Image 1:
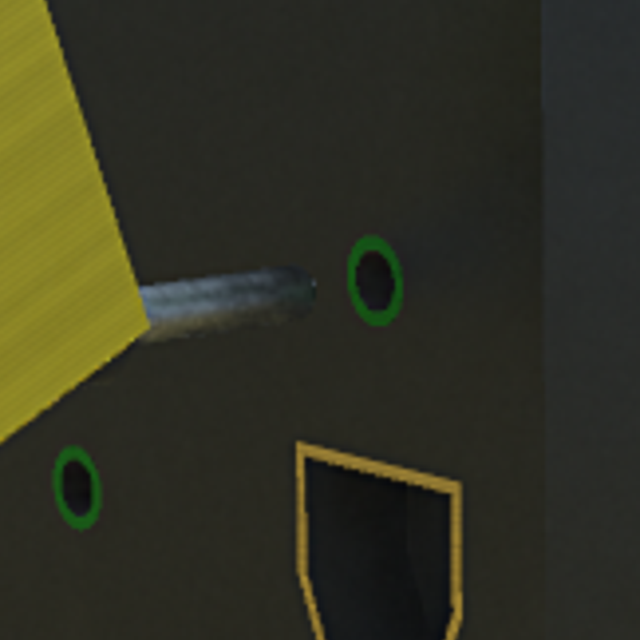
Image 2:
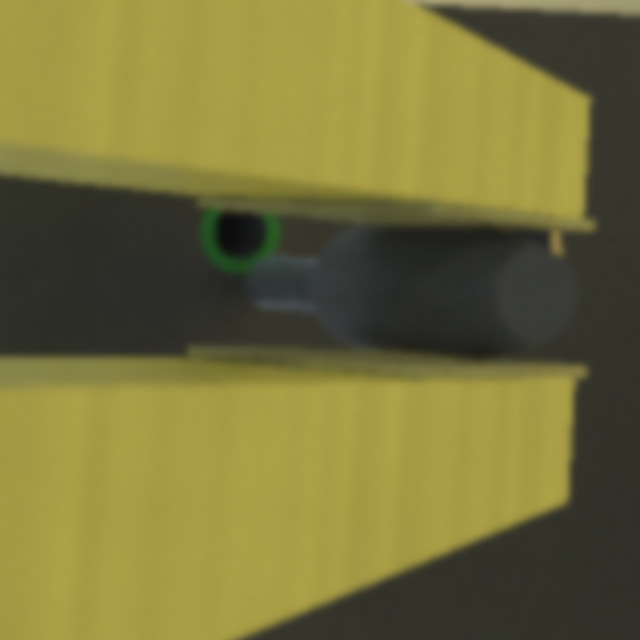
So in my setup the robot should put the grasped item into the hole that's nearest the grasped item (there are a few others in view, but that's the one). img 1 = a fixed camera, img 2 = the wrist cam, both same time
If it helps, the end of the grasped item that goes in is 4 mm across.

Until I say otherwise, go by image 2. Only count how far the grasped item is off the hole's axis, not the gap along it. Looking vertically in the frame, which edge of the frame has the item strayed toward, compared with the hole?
The bottom edge
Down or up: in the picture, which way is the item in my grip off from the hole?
down
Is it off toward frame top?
No
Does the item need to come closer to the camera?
Yes.
